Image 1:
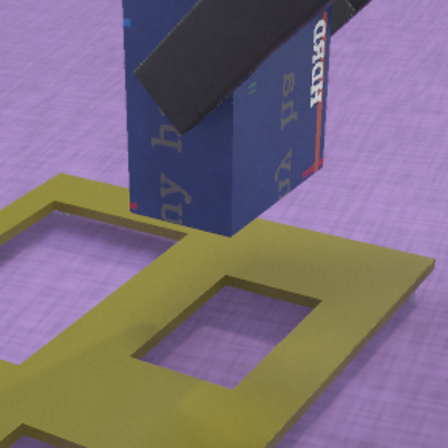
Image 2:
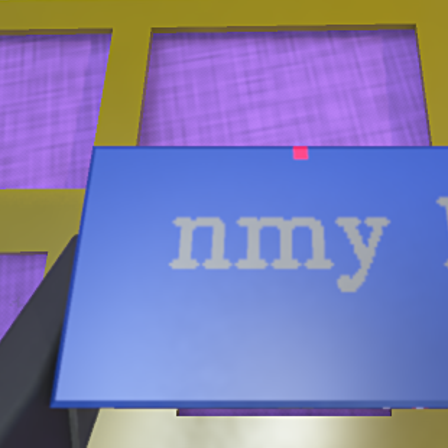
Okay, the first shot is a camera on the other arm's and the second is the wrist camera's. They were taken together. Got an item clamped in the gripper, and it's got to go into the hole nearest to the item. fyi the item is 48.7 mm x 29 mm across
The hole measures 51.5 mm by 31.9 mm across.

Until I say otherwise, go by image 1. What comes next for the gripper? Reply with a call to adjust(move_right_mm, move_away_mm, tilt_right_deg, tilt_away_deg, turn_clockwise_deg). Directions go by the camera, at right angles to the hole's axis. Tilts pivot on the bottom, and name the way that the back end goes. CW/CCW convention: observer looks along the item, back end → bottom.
adjust(-0.5, -0.2, -1, -1, 0)
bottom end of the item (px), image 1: (229, 190)
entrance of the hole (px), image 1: (228, 327)
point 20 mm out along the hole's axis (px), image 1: (228, 264)
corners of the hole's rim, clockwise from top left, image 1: (129, 356), (225, 274), (322, 300), (232, 389)
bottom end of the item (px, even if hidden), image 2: (280, 322)
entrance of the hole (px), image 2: (283, 341)
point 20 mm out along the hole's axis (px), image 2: (281, 332)
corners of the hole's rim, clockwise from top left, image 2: (186, 275), (380, 274), (392, 416), (176, 416)
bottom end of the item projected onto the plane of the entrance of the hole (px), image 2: (285, 343)
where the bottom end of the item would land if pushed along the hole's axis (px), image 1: (230, 327)
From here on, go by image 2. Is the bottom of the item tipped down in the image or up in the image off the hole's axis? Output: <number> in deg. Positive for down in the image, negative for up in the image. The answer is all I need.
-0.4
